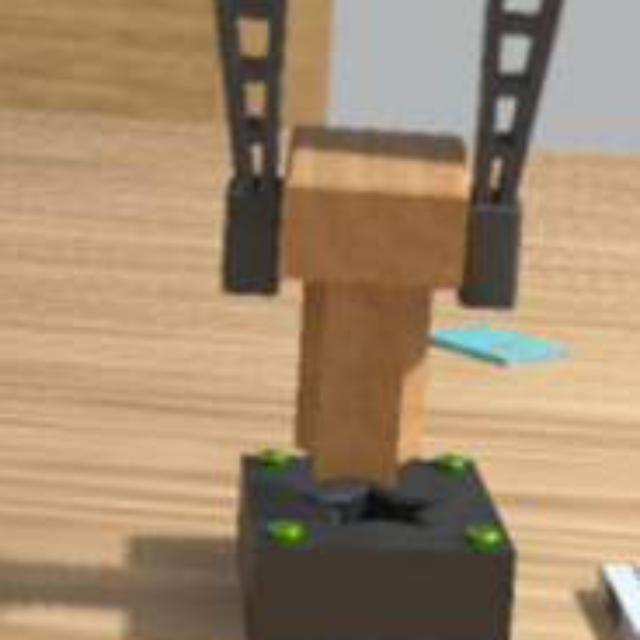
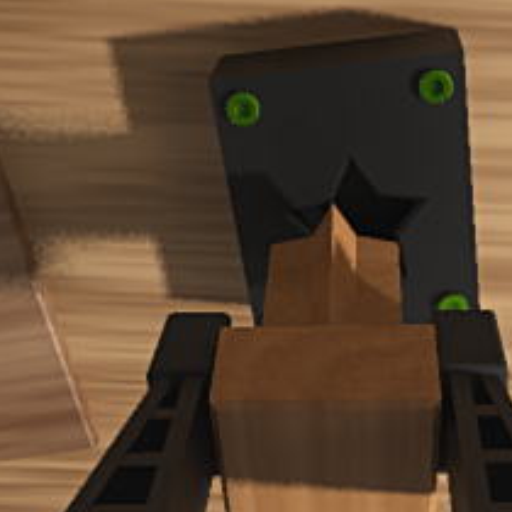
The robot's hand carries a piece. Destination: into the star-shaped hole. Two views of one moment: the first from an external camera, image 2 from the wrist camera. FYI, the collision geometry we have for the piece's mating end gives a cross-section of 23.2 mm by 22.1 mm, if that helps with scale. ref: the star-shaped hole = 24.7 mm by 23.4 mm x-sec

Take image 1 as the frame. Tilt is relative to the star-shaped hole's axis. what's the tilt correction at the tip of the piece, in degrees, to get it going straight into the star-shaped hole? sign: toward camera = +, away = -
+10°

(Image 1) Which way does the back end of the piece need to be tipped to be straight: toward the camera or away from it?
The back end needs to be tipped away from the camera.

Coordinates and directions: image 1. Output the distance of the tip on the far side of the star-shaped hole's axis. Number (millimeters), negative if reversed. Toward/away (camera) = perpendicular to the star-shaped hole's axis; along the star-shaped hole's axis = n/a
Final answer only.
-2.6

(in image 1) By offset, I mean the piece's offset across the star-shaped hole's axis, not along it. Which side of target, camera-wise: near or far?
Near.

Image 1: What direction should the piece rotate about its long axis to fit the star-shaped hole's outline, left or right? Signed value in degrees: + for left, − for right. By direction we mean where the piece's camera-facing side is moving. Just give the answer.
-6

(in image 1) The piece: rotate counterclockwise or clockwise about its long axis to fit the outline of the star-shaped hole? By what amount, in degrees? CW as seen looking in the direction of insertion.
Counterclockwise, 6°

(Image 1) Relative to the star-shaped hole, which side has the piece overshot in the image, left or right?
Left
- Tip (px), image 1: x=355, y=462
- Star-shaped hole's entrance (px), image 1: x=375, y=506
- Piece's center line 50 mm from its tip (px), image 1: x=374, y=202
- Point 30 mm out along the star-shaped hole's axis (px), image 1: x=385, y=345
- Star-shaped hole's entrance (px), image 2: x=357, y=228
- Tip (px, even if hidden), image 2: x=335, y=259
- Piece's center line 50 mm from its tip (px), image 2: x=330, y=444
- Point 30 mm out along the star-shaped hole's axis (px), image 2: x=355, y=296
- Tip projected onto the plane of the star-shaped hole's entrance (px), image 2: x=336, y=241
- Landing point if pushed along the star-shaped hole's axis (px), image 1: x=353, y=509
